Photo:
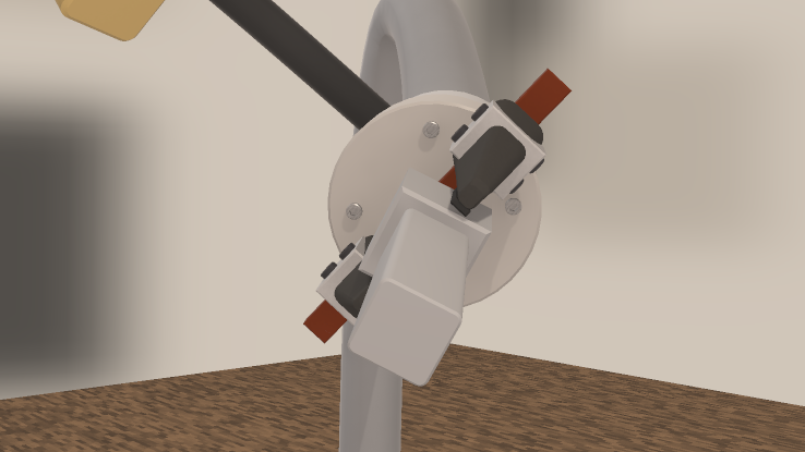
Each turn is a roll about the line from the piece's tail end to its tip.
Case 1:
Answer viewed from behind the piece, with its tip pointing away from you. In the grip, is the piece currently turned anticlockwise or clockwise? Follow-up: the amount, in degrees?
16 degrees clockwise
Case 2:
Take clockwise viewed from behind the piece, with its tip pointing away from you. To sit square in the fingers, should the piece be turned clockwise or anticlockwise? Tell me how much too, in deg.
16 degrees anticlockwise
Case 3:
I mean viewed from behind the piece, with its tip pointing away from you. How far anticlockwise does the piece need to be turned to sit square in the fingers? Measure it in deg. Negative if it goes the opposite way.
16
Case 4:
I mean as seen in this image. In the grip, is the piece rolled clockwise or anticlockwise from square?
anticlockwise
